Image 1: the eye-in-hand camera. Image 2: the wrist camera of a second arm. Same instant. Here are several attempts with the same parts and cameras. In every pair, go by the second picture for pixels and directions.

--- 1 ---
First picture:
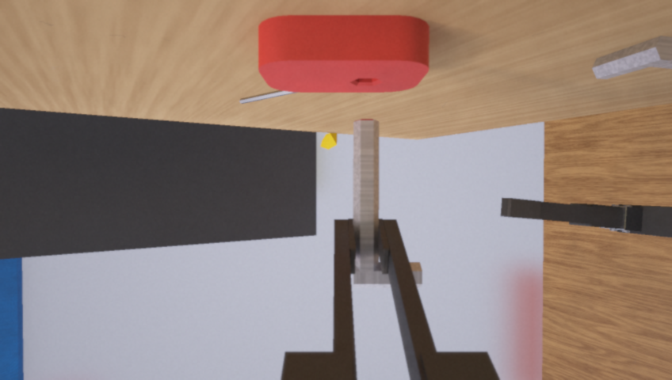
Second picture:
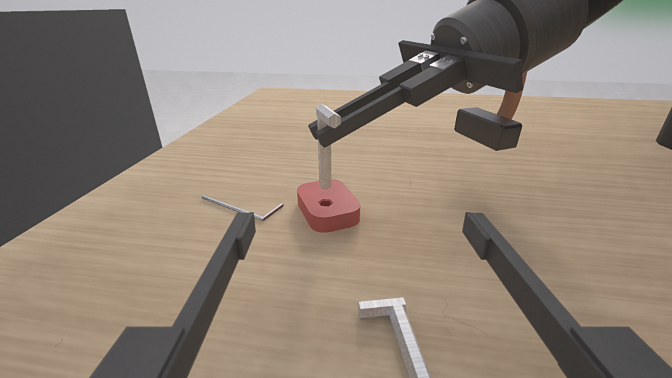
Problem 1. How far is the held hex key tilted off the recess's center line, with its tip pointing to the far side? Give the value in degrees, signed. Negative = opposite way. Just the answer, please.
0

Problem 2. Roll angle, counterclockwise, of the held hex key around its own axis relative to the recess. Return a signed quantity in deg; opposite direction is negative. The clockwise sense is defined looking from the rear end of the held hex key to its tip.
0

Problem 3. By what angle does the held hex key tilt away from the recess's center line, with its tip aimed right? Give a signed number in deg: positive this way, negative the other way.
0

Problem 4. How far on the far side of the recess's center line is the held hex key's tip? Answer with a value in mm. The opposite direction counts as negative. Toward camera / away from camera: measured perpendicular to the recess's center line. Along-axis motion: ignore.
0.0
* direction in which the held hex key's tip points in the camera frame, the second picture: [0.00, 0.88, 0.48]
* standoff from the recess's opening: 14.5 mm

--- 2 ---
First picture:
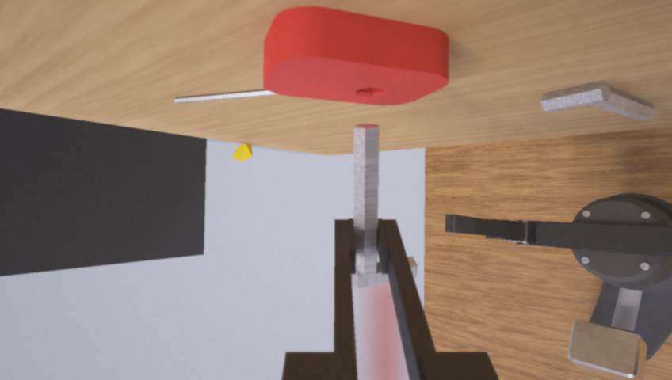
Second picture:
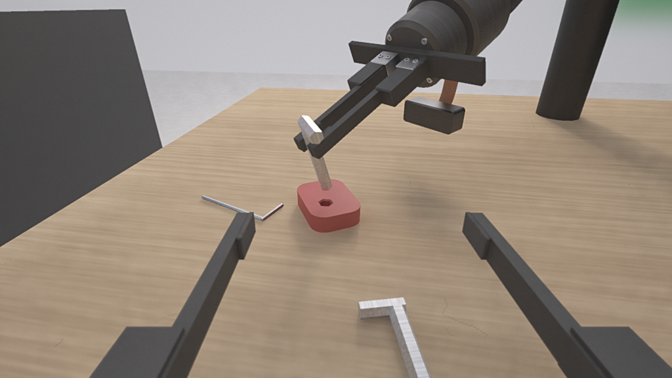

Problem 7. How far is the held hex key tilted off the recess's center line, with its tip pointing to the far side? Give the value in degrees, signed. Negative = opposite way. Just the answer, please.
13

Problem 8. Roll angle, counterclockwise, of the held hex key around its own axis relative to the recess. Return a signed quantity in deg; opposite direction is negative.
1

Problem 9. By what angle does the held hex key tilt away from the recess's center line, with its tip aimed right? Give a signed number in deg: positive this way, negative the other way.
13

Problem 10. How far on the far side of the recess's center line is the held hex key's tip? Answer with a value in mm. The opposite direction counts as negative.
3.0
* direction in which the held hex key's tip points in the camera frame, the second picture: [0.22, 0.72, 0.65]
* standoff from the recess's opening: 12.4 mm
